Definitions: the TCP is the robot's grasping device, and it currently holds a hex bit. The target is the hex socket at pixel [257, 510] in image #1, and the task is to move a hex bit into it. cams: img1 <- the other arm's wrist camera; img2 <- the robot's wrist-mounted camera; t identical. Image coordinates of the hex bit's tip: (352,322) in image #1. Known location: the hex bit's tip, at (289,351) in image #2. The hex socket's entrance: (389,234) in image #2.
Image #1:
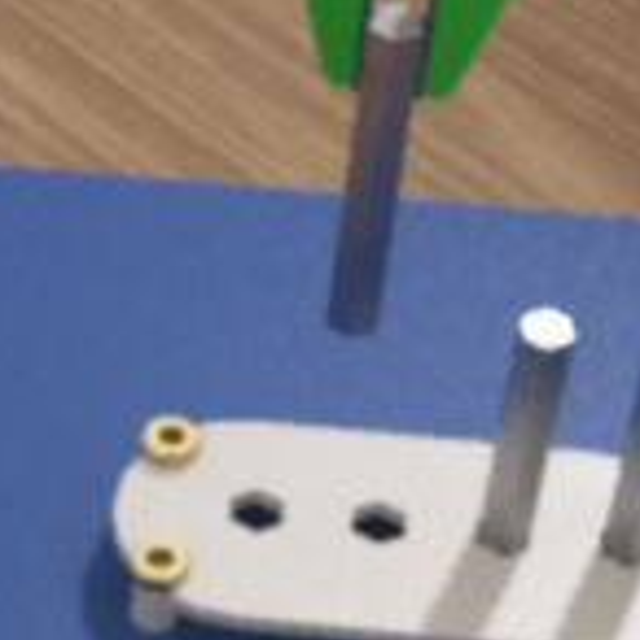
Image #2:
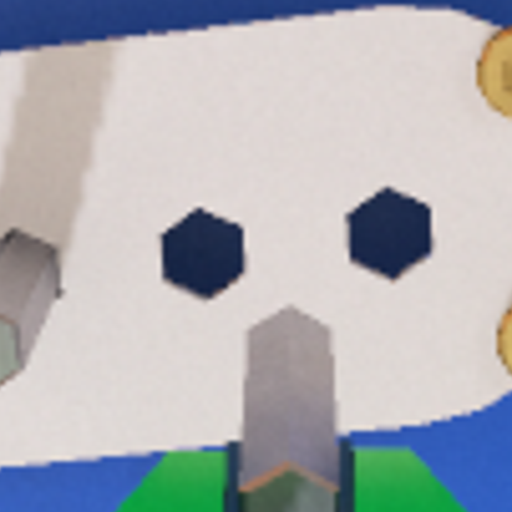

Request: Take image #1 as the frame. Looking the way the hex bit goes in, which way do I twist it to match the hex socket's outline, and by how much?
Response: Counterclockwise, 6°

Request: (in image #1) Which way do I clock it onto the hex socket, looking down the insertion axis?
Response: Counterclockwise

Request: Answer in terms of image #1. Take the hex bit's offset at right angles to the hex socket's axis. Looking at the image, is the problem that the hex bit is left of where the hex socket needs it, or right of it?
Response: It's right of it.

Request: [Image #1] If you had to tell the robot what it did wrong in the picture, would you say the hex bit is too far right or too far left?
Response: I'd say it's too far right.

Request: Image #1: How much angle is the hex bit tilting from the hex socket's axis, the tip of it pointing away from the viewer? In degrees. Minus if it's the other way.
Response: -3

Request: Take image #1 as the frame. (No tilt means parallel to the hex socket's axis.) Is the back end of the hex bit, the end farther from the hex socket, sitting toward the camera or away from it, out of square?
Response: Away from it

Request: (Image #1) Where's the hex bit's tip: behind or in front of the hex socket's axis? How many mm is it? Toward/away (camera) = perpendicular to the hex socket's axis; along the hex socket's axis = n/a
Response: Behind, 3 mm

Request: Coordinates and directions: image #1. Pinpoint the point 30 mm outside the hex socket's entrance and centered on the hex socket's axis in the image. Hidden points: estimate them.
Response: (282,316)

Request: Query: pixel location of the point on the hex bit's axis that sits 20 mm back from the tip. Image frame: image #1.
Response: (374,173)

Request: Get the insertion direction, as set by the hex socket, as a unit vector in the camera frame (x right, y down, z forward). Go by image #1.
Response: [0.03, 0.70, 0.71]

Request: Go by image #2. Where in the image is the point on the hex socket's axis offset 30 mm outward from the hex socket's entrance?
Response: (402,301)

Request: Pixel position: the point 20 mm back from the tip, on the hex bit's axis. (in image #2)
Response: (289,428)

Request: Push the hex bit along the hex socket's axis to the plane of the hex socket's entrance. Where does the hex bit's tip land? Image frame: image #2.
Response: (290,285)

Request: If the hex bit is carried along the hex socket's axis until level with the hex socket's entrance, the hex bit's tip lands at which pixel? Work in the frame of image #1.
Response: (324,499)
